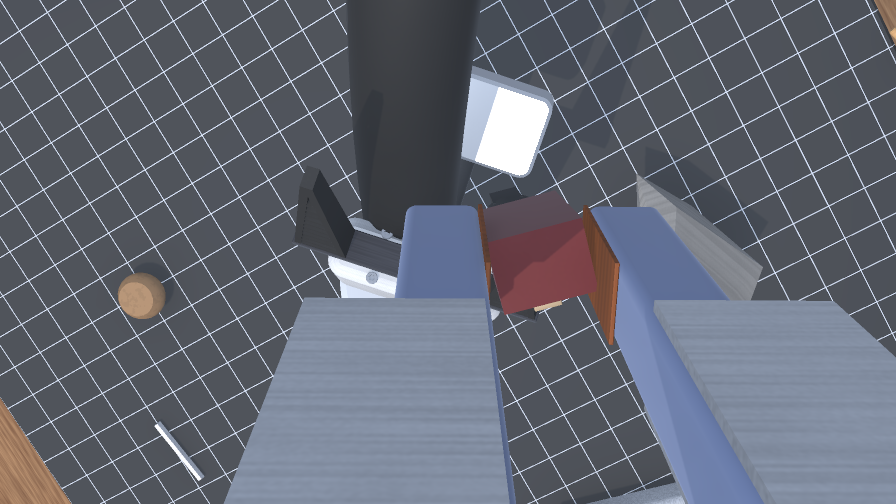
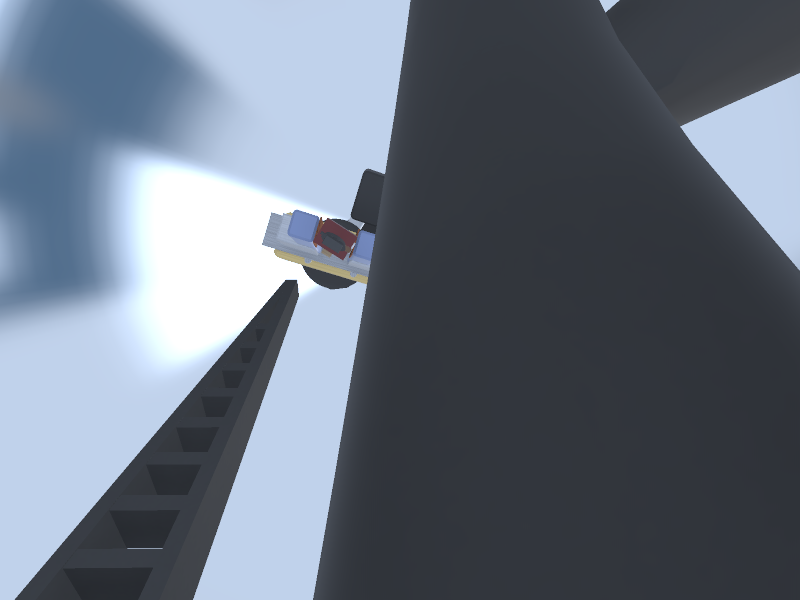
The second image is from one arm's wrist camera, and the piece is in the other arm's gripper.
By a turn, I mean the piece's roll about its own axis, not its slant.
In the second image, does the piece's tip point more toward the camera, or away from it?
Toward

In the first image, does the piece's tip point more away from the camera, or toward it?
Away

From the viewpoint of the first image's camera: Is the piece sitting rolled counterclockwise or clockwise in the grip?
Counterclockwise

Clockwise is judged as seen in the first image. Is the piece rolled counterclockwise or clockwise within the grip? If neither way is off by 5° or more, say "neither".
Counterclockwise
